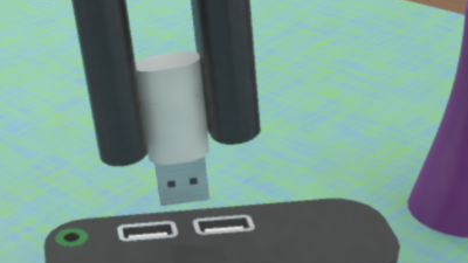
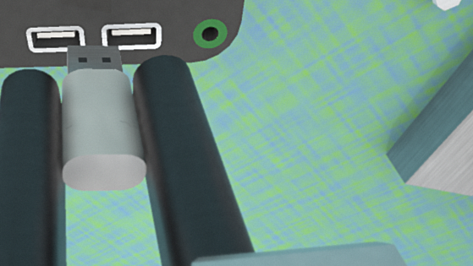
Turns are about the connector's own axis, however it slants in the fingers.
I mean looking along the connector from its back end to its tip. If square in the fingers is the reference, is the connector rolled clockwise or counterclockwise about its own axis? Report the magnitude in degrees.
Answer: Clockwise, 8 degrees
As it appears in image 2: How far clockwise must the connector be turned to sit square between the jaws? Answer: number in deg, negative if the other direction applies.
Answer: -8
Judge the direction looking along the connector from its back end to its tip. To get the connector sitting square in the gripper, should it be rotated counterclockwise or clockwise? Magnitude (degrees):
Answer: Counterclockwise, 8 degrees
